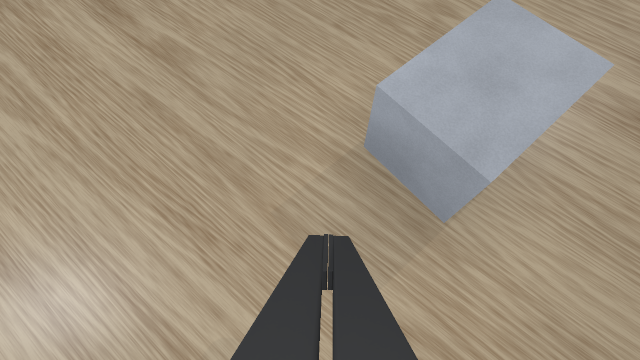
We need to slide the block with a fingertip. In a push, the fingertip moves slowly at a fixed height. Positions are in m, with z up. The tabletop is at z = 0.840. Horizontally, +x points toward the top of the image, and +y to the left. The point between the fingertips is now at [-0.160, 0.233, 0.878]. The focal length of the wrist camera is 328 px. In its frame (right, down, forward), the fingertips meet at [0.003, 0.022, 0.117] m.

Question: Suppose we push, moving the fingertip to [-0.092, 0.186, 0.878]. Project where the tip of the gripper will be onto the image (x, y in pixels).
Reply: [434, 87]

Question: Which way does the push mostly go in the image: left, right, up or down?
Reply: up

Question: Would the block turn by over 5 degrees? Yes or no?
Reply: Yes

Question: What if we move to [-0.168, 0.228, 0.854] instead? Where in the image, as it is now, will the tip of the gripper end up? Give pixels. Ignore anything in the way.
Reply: [340, 275]

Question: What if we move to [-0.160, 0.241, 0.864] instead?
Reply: [307, 251]
